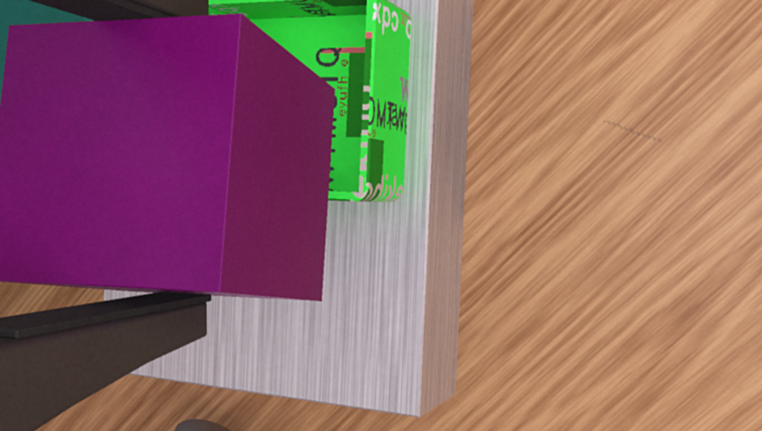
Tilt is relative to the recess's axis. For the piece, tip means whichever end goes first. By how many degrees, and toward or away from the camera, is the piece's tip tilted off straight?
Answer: 5 degrees, away from the camera.
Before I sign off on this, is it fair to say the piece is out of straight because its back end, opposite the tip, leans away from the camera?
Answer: No
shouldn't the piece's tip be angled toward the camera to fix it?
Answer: yes
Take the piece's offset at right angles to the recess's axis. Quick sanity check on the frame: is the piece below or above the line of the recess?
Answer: Below
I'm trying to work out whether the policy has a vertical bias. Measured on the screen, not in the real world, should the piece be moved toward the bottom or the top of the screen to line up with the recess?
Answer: Top
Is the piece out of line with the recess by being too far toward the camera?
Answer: Yes
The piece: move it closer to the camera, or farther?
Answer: Farther
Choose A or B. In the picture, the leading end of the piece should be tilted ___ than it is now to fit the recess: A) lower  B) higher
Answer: B
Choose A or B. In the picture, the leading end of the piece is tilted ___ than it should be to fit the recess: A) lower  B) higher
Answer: A
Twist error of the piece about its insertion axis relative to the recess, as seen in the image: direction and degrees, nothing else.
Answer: counterclockwise 2°
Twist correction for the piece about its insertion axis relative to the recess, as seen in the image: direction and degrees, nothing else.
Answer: clockwise 2°
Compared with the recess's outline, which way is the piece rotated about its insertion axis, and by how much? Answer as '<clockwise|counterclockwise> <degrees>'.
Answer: counterclockwise 2
